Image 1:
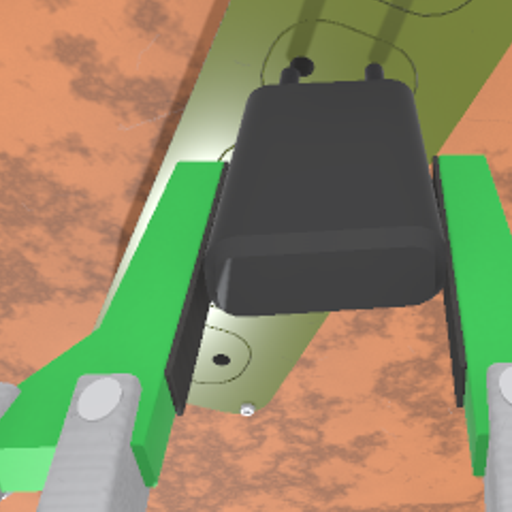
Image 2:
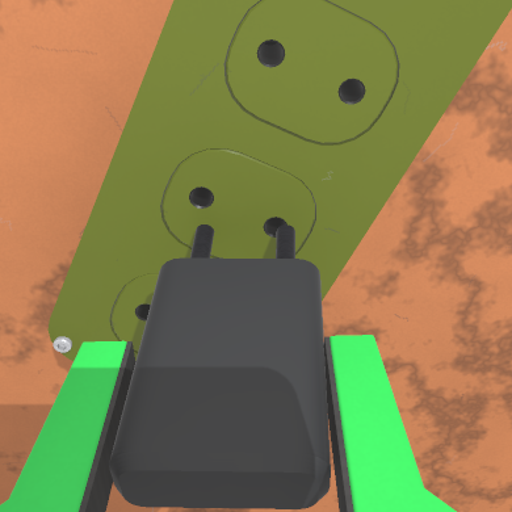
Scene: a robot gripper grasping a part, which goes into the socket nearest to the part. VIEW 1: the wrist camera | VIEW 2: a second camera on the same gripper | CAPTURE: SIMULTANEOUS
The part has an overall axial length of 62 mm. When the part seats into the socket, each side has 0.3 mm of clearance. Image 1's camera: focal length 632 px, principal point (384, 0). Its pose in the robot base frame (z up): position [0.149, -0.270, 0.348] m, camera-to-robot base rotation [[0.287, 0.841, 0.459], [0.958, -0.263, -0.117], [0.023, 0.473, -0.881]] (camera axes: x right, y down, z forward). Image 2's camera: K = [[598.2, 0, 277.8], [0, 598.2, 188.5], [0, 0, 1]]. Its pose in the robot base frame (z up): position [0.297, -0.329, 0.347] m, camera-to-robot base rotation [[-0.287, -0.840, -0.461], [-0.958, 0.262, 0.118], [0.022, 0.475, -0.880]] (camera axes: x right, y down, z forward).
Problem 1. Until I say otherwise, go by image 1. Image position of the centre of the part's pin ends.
(332, 72)
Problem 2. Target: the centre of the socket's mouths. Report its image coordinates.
(339, 81)
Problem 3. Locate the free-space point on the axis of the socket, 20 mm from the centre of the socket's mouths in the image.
(335, 137)
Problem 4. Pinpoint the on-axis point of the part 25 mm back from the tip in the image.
(330, 133)
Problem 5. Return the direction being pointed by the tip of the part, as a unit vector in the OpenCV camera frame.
[-0.06, -0.36, 0.93]
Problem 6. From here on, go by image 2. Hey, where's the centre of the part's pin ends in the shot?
(245, 230)
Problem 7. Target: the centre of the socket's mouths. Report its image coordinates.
(239, 212)
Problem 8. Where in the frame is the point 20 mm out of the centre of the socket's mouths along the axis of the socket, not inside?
(235, 262)
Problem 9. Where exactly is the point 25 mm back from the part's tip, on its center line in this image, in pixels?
(237, 309)
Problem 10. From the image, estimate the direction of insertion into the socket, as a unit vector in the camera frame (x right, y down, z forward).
[-0.02, -0.48, 0.88]
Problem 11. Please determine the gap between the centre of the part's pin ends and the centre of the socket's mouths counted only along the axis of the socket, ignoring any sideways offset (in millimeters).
1.8 mm
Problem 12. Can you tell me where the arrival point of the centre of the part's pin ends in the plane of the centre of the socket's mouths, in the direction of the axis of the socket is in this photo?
(245, 226)
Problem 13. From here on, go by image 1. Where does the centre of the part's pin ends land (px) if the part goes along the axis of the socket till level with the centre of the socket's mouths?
(332, 67)
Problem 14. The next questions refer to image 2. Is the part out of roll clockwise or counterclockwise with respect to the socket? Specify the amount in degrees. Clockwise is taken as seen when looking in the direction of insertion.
counterclockwise, 26 degrees
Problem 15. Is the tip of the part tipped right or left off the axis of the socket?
right
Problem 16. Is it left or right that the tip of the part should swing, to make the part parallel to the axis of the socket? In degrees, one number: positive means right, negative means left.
-2
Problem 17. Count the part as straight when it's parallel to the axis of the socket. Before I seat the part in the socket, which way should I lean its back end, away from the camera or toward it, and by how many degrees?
Toward the camera, by 7 degrees.
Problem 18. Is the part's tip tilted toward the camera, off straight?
Yes.
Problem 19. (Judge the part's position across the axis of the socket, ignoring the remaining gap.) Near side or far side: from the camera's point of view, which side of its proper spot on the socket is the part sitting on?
Far side
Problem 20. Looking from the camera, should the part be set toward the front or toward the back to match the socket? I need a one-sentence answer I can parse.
It should be set toward the front.
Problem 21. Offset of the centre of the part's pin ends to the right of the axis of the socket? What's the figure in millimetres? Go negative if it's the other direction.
1.8
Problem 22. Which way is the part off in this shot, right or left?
It's off to the right.
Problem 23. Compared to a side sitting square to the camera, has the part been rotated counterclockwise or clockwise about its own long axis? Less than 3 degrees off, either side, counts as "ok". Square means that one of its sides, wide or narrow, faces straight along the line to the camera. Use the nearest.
counterclockwise
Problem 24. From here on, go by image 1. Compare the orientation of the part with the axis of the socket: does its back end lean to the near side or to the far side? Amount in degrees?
near side, 7 degrees
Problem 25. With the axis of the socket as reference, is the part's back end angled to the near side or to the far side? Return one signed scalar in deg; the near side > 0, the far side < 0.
7
